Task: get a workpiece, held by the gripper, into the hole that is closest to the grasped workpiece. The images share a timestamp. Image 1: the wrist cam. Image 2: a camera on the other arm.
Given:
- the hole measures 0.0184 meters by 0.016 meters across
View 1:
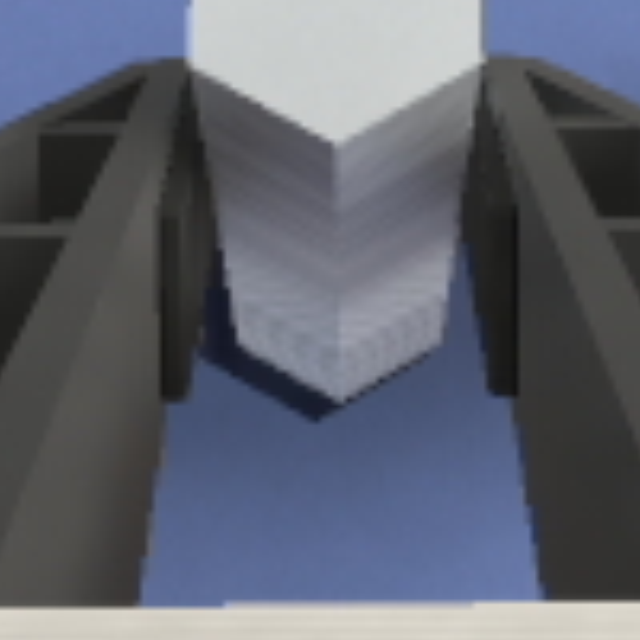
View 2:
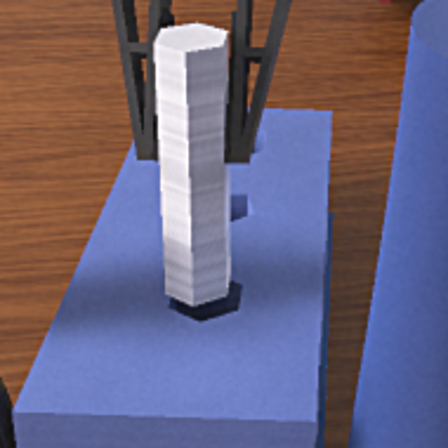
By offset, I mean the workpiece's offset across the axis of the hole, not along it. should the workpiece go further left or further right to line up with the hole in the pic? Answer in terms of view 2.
further right

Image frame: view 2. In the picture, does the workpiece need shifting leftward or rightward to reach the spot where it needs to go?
It needs shifting rightward.
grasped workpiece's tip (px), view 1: (339, 287)
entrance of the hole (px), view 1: (314, 291)
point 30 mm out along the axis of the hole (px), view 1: (308, 174)
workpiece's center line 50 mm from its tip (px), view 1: (336, 59)
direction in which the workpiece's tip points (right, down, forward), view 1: [-0.02, 0.39, 0.92]
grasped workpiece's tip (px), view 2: (198, 284)
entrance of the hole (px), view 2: (206, 296)
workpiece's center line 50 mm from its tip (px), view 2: (193, 87)
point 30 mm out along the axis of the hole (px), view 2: (203, 184)
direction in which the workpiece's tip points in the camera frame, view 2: [-0.04, 0.92, 0.40]
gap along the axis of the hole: 3 mm
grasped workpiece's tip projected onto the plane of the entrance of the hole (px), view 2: (199, 294)
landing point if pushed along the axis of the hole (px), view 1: (339, 297)
